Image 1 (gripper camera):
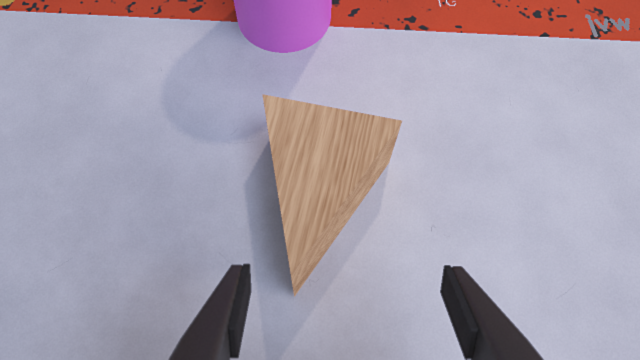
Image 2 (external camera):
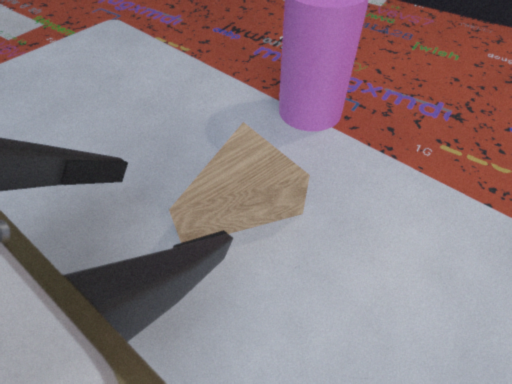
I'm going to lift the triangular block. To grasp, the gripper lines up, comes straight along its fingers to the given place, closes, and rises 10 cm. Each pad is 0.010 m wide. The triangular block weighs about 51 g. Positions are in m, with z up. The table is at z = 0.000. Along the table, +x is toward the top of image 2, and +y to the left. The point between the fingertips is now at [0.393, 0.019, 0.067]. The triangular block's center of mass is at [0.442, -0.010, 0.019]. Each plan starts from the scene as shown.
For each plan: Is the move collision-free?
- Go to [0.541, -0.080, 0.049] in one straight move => No.
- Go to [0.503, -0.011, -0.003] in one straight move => No.
